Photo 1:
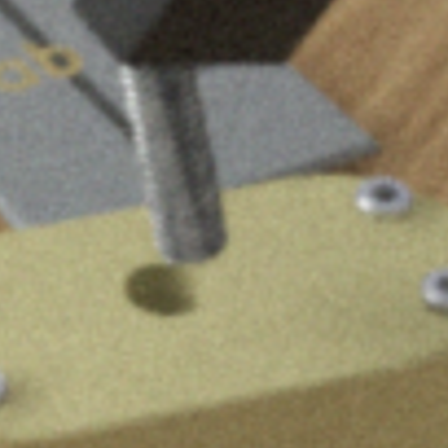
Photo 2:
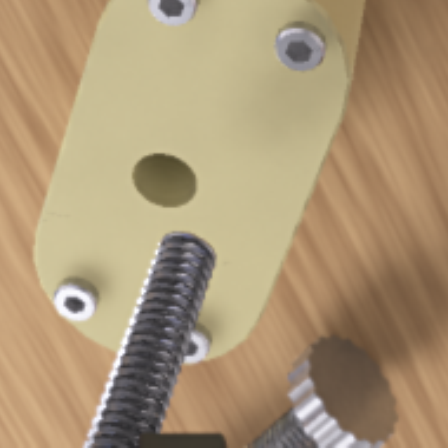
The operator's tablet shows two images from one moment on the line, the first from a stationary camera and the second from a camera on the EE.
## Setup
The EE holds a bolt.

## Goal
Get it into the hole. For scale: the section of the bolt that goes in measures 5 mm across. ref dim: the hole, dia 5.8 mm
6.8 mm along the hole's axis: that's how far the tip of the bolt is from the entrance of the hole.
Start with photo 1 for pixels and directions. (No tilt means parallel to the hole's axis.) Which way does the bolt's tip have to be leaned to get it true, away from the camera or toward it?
Toward
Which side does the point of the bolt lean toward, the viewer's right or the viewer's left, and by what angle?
The viewer's right, 12°
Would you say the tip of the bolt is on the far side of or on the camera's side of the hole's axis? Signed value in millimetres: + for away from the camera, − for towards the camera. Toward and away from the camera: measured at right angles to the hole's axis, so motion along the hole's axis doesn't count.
-3.3
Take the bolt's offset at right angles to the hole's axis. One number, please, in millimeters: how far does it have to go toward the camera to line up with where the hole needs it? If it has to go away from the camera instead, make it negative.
-3.3 mm
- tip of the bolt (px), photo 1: (193, 244)
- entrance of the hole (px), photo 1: (165, 289)
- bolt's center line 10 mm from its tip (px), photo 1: (170, 130)
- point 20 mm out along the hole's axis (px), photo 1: (184, 55)
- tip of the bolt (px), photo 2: (189, 249)
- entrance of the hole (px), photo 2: (164, 180)
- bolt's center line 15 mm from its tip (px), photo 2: (131, 415)
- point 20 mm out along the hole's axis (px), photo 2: (106, 357)
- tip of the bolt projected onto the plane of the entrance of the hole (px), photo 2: (204, 194)
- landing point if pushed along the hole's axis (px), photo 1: (186, 321)
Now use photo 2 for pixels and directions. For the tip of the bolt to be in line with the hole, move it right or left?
left
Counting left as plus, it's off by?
-3.7 mm
